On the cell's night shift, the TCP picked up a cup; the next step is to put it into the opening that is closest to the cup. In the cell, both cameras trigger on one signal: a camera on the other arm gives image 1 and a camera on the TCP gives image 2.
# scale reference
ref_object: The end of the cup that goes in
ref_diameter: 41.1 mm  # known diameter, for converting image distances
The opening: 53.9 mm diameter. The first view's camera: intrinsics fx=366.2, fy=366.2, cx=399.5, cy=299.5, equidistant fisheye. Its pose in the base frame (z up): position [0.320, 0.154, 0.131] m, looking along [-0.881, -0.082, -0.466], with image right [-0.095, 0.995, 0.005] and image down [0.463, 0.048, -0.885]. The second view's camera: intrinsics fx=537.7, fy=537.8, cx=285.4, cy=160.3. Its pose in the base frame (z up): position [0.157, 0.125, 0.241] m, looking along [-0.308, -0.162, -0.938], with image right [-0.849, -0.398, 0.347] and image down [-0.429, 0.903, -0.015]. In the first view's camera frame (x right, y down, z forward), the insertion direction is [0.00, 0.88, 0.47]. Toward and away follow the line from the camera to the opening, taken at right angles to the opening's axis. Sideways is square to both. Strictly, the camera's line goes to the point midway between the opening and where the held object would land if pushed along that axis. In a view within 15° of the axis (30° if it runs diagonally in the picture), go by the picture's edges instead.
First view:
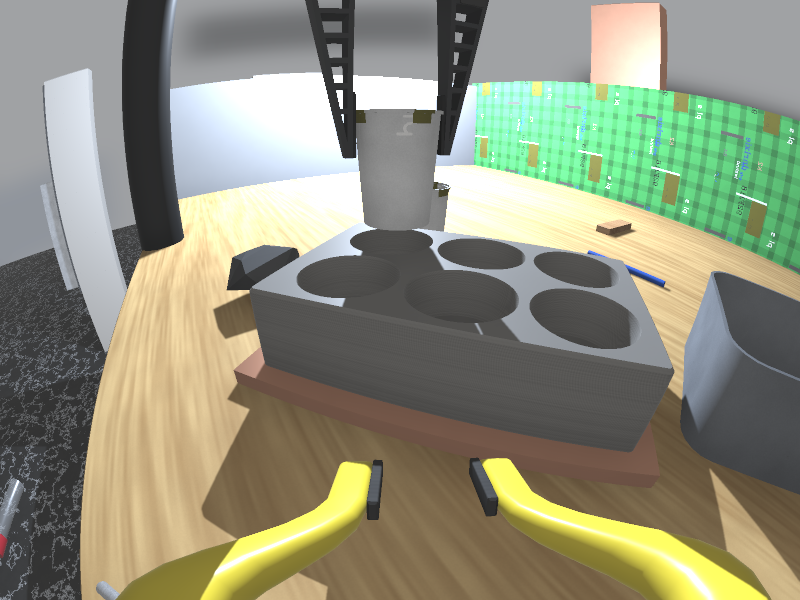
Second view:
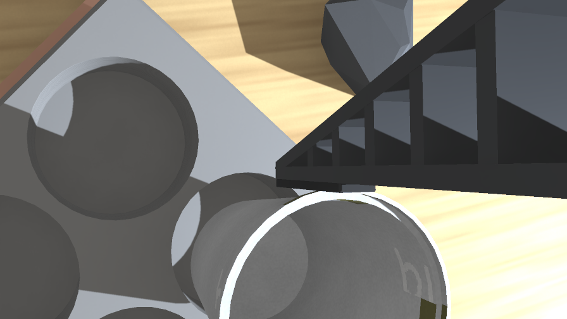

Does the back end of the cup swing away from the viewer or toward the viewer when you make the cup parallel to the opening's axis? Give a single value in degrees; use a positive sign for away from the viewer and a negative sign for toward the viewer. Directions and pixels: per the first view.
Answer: 1
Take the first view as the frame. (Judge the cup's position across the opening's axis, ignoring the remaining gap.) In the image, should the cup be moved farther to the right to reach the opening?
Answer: No
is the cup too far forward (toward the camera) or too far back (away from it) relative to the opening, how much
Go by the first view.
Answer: too far forward, 1.1 mm
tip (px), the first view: (396, 220)
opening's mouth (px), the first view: (391, 239)
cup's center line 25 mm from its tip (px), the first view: (397, 182)
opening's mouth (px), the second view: (247, 247)
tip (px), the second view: (252, 261)
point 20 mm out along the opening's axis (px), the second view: (265, 256)
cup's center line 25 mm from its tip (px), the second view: (276, 276)
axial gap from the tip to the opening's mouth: 13.1 mm
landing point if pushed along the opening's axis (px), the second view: (241, 256)
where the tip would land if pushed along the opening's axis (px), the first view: (396, 240)
